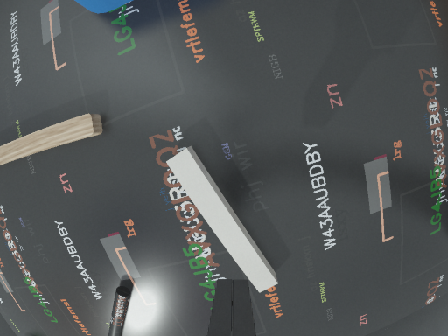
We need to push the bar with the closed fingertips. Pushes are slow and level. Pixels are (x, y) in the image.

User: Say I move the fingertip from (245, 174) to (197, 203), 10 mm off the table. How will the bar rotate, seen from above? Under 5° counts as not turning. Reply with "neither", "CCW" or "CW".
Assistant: CCW
